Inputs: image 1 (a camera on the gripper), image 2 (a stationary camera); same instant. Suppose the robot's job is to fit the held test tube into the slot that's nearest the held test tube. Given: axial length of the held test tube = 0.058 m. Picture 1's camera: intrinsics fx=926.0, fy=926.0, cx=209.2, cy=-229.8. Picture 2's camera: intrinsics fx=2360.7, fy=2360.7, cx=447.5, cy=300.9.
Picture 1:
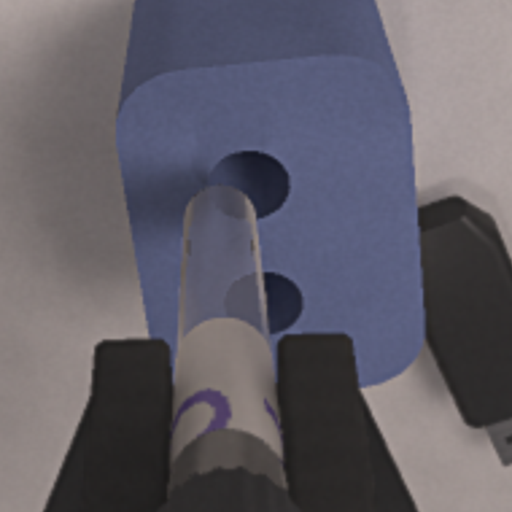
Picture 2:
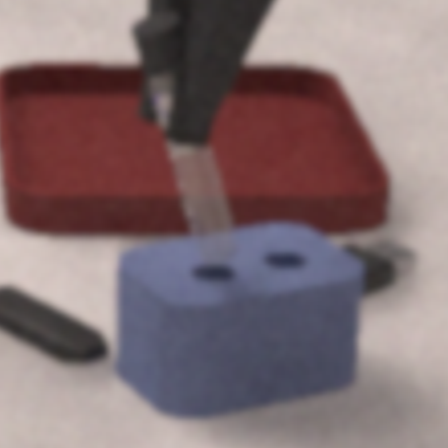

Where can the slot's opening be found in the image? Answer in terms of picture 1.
(248, 185)
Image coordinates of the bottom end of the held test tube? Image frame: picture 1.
(219, 217)
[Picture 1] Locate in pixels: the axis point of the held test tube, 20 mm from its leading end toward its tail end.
(222, 312)
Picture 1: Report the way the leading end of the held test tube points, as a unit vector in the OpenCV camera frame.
[0.00, 0.02, 1.00]
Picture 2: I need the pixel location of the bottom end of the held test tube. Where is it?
(220, 255)
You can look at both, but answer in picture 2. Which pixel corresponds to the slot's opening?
(214, 272)
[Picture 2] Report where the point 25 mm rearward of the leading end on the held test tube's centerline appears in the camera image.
(193, 159)
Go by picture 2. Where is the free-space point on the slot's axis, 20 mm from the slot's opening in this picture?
(217, 191)
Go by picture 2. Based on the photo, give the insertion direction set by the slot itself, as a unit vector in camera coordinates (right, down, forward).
[-0.08, 0.92, 0.40]
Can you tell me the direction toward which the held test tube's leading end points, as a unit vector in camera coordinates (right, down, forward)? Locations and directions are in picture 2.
[0.19, 0.84, 0.51]
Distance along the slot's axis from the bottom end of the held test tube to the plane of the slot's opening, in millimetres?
6 mm
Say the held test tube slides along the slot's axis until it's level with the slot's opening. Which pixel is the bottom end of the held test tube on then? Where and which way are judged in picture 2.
(219, 279)
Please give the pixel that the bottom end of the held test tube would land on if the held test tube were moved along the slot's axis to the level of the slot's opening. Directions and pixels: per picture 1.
(219, 184)
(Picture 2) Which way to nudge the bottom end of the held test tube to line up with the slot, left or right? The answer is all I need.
Left
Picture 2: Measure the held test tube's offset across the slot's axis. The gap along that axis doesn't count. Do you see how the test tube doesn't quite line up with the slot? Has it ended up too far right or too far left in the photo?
It's ended up too far right.
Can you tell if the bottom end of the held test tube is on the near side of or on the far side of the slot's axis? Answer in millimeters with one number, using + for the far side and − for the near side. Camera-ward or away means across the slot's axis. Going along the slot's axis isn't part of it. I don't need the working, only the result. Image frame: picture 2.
-4
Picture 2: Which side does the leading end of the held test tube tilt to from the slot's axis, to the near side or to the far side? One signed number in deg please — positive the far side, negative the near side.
7
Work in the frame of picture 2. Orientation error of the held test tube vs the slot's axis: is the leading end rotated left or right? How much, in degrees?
16° right
